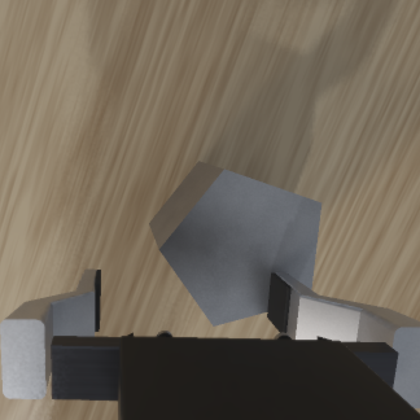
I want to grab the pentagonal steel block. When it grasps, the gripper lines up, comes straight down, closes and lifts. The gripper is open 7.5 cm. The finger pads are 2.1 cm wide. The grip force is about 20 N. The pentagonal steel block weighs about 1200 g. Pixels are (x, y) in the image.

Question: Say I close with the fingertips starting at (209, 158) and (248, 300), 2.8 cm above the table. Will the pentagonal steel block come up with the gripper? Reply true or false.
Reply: true
